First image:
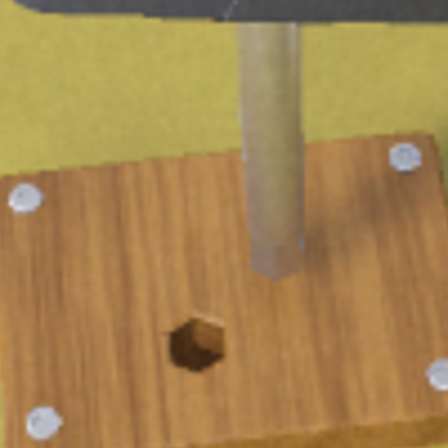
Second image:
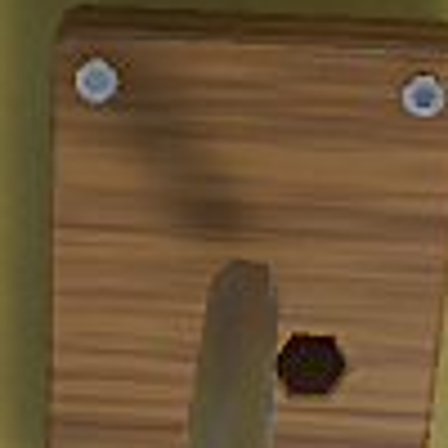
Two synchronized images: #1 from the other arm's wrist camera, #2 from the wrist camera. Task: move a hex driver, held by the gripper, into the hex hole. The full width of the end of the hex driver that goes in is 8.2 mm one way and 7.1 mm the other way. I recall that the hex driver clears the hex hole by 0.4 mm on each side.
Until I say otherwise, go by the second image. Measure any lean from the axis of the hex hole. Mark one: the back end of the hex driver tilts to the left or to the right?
left
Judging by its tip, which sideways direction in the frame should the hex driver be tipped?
Left
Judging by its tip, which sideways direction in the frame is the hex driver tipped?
Right
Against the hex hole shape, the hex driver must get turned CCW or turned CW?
CCW
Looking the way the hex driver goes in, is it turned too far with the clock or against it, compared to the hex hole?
With it
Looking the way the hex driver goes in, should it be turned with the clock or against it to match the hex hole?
Against it
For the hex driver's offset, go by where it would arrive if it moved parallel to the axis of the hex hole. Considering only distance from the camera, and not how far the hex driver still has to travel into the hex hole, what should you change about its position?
Move it farther from the camera
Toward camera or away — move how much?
13 mm away from the camera.
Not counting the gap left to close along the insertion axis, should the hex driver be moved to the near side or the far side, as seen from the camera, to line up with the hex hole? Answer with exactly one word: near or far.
far
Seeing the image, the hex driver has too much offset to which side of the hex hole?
The left
